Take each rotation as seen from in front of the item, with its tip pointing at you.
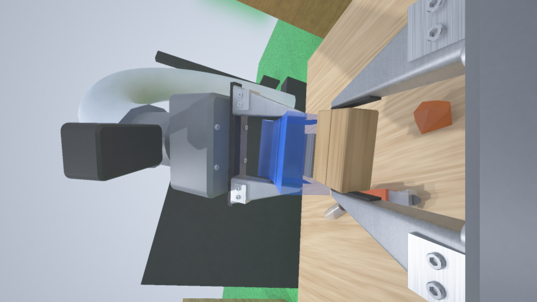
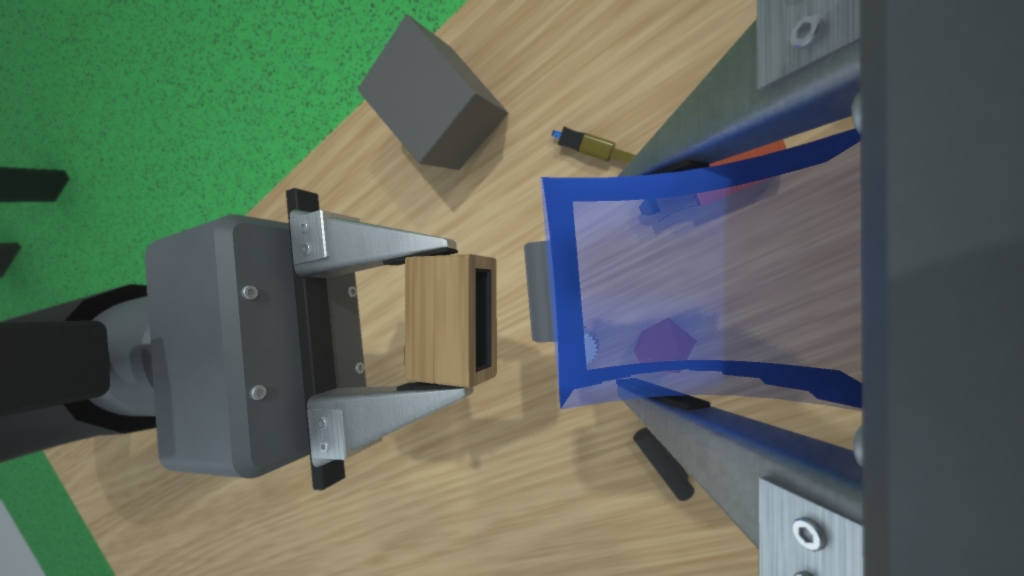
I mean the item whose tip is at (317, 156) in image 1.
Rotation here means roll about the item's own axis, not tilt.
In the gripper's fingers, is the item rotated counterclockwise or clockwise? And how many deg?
clockwise, 3 degrees
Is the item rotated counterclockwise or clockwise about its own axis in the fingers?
clockwise
